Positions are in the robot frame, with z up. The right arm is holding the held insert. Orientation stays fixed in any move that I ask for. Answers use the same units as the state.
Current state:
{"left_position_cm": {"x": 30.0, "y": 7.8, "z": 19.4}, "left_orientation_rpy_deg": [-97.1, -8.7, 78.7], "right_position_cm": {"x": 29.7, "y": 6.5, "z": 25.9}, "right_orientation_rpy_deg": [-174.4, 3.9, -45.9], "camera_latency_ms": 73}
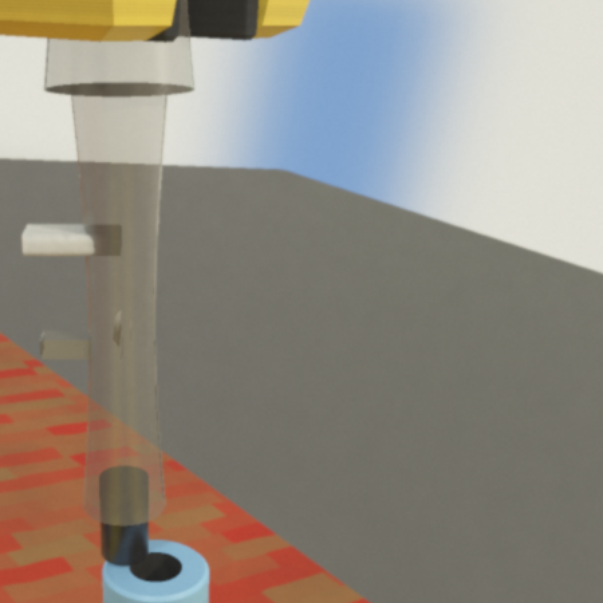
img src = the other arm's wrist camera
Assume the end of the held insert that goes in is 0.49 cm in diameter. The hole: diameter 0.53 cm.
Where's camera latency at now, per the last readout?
73 ms
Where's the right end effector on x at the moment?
29.7 cm
